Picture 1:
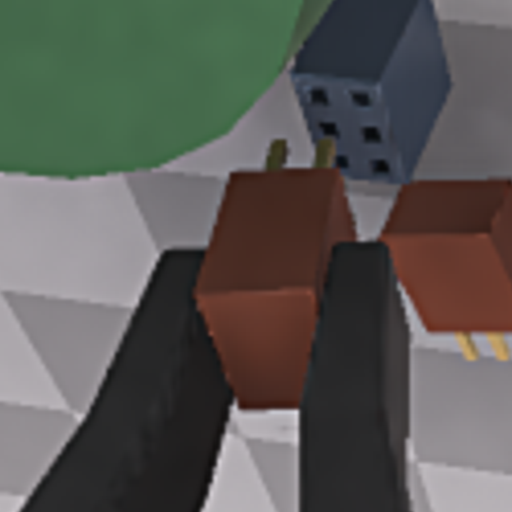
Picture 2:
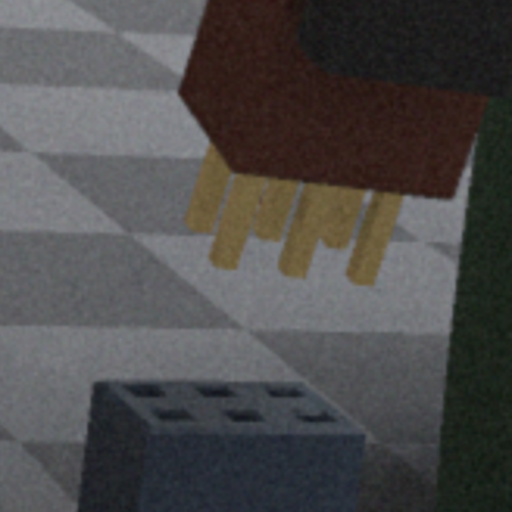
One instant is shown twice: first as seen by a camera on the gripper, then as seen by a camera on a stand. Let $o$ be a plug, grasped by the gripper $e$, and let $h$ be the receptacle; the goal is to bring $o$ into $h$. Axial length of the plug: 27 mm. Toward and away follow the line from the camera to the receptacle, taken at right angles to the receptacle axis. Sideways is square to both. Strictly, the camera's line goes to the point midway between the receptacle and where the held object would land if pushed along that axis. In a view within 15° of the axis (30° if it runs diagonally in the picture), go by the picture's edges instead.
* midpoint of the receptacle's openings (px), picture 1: (349, 132)
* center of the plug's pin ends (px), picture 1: (314, 182)
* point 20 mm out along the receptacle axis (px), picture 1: (287, 256)
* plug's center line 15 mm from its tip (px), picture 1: (293, 272)
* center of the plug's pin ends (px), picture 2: (278, 253)
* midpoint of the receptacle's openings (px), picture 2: (229, 403)
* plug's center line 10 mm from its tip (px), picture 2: (322, 122)
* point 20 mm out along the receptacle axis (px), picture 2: (266, 116)
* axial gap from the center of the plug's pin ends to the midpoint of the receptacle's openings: 10.6 mm
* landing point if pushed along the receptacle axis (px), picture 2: (258, 404)
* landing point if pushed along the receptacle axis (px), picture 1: (346, 119)
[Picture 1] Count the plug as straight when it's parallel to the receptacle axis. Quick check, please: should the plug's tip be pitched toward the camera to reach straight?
Yes
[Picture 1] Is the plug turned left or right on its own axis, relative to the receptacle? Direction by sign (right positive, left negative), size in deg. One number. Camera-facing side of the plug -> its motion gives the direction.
0
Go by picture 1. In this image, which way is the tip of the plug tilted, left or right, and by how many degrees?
Left, 8 degrees
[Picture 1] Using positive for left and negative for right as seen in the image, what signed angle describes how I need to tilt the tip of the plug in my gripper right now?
-8°
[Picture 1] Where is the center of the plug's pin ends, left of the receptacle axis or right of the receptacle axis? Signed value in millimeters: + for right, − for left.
-0.9
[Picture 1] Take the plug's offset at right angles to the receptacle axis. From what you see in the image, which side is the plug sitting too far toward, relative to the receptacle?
The left
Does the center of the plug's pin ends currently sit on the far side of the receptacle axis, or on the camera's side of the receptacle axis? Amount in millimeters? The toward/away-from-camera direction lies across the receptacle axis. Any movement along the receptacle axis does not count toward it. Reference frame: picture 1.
1.9 mm to the camera's side
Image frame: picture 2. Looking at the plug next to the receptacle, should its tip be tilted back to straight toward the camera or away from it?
Its tip should be tilted back toward the camera.
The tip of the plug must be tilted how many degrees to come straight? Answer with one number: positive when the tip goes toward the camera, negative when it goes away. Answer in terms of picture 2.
+10°
